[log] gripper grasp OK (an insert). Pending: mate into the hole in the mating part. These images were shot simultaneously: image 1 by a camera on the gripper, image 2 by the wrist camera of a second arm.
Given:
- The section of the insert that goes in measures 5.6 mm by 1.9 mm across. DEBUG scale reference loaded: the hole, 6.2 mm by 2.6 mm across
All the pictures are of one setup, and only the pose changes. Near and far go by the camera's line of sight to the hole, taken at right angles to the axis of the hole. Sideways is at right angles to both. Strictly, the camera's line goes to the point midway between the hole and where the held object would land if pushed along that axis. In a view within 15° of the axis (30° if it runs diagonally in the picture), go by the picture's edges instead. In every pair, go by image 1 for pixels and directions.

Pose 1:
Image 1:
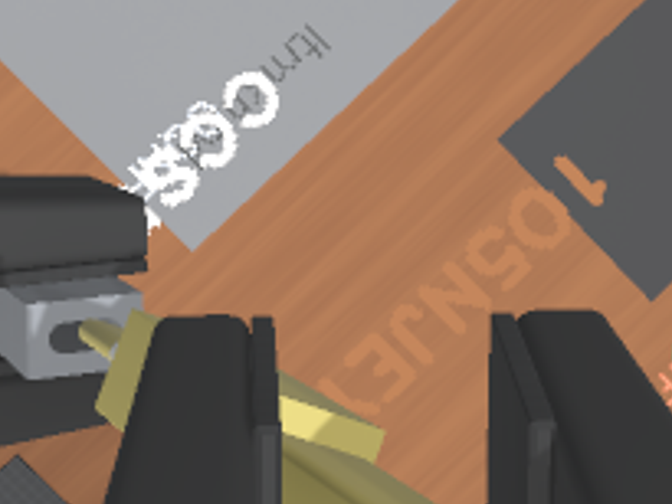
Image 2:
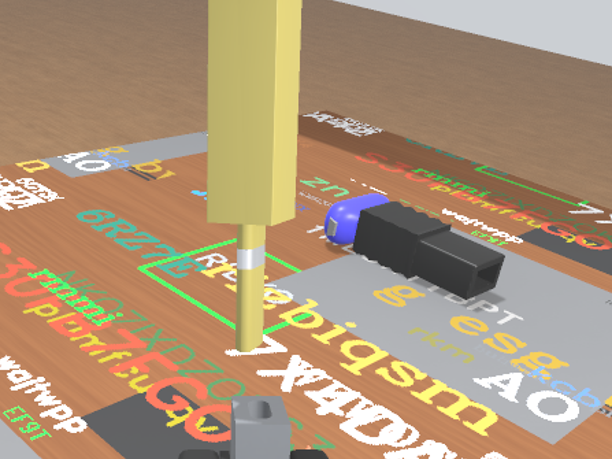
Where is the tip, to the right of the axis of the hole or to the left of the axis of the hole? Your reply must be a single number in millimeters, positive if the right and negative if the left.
0.0
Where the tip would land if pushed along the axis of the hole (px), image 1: [86, 319]
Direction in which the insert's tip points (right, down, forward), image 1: [-0.36, -0.02, 0.93]
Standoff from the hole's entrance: 7.7 mm

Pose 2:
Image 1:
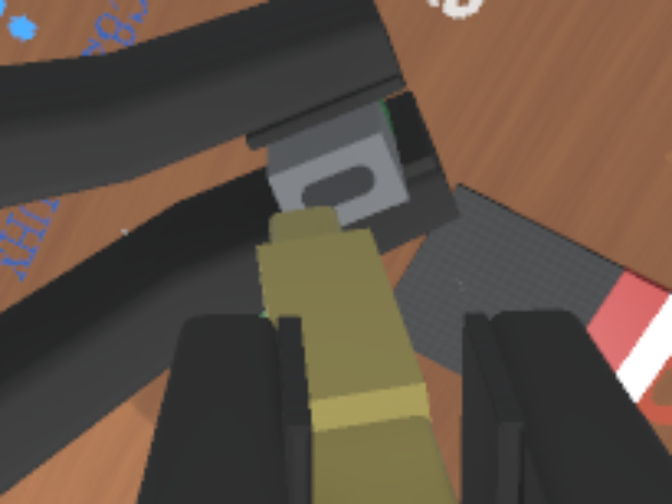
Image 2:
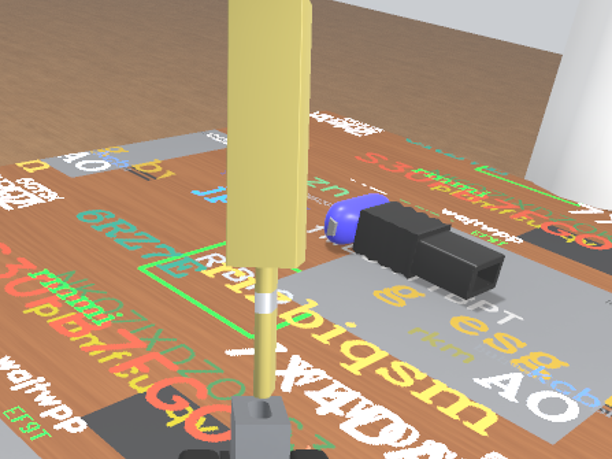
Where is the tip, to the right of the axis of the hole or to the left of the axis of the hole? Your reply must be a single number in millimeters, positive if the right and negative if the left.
-3.1
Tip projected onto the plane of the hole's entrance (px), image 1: [301, 205]
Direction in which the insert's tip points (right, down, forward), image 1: [-0.08, -0.21, 0.98]
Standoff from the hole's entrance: 3.2 mm

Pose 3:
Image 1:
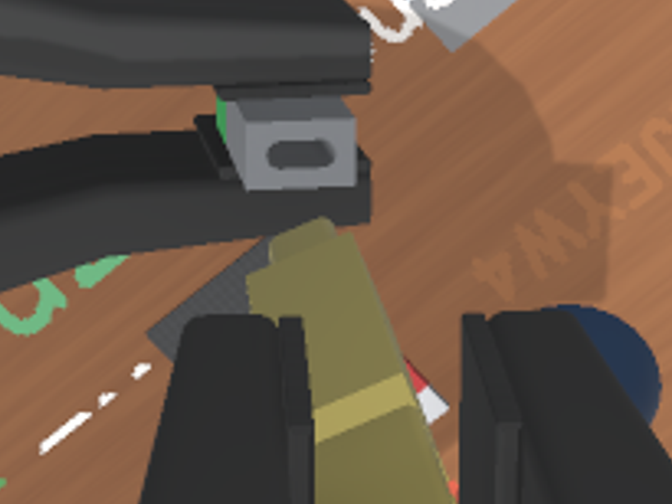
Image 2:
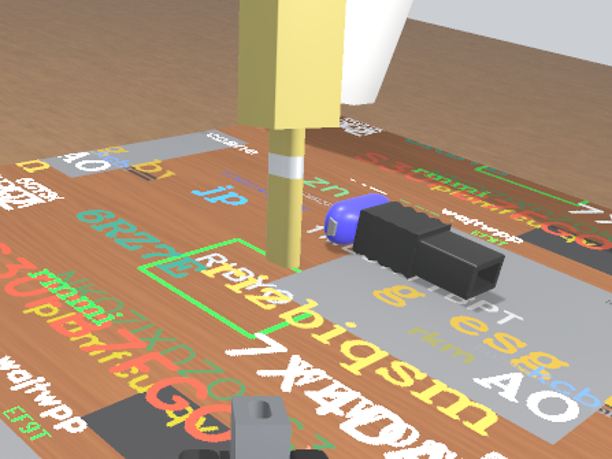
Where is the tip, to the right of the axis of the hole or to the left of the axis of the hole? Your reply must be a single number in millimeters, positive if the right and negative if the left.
-3.3
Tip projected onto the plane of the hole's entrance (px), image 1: [270, 176]
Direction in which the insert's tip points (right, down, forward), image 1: [-0.08, -0.18, 0.98]
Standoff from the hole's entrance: 17.9 mm

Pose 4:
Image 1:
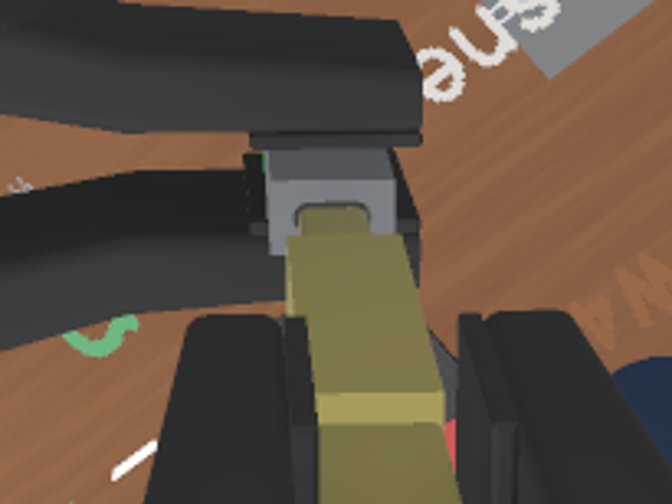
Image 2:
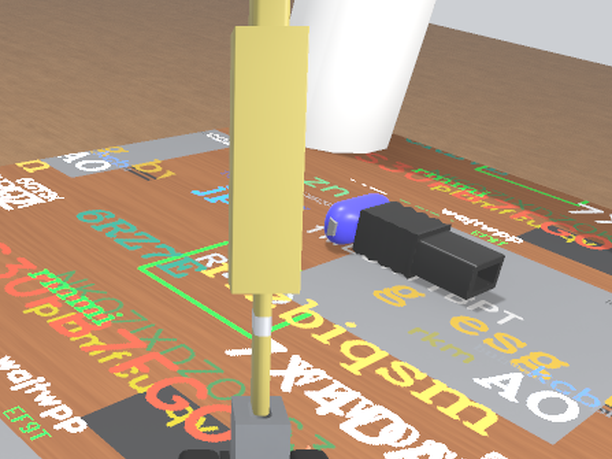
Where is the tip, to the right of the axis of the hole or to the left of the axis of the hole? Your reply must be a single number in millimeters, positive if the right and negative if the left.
0.0
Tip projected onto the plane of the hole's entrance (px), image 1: [332, 217]
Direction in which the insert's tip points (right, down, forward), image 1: [-0.04, -0.21, 0.98]
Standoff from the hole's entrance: 0.2 mm

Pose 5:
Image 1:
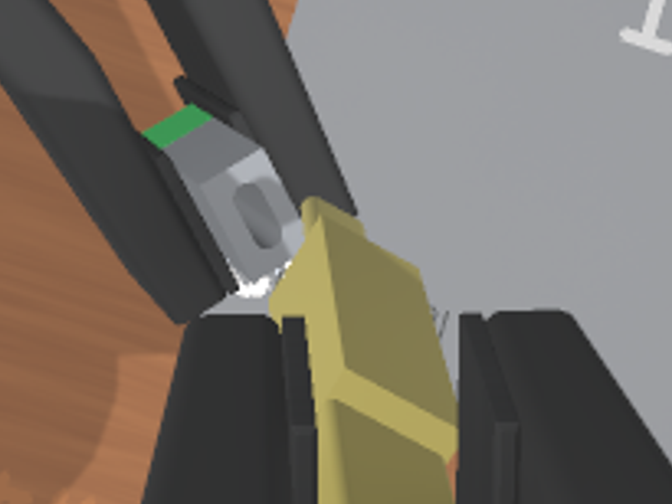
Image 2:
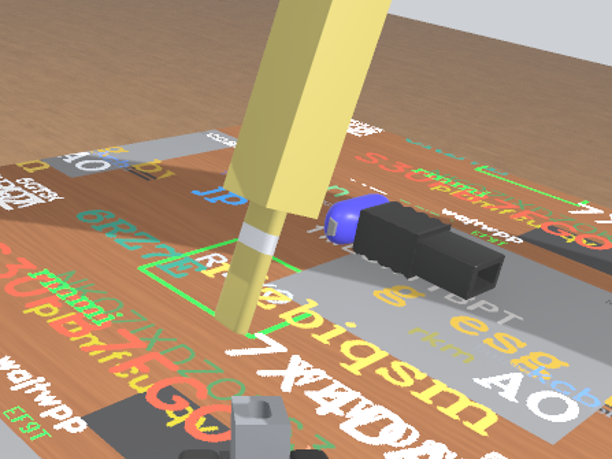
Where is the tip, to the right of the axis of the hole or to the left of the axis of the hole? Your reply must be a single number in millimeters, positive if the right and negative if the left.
3.2
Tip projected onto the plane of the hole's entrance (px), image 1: [293, 192]
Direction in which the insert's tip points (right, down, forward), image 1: [-0.04, -0.21, 0.98]
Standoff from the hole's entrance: 10.2 mm
